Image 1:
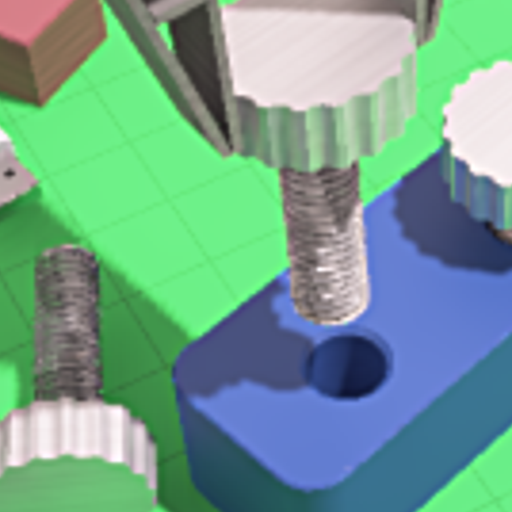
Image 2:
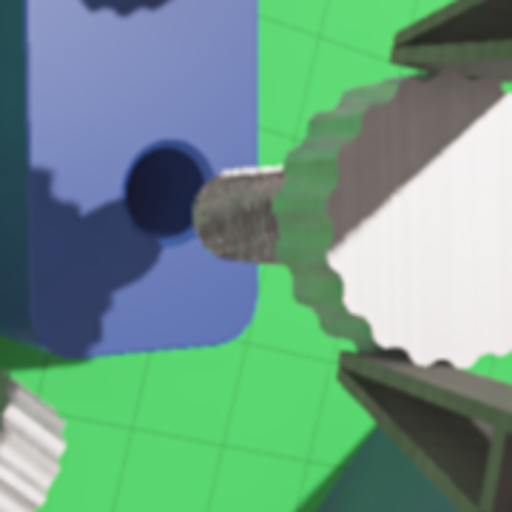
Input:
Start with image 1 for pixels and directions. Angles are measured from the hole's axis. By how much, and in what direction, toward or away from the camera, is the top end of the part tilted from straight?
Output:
6° away from the camera

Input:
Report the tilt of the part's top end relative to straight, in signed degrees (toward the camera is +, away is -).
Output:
-6°

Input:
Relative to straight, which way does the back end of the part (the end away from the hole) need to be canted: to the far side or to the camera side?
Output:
Camera side

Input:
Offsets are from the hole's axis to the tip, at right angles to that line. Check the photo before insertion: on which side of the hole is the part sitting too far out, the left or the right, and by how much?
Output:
The left, 2 mm

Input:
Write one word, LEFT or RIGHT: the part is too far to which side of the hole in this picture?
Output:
LEFT

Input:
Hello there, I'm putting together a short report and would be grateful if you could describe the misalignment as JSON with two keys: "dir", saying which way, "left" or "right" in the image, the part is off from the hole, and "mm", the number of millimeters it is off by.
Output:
{"dir": "left", "mm": 2}

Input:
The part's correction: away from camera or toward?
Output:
Away from the camera.
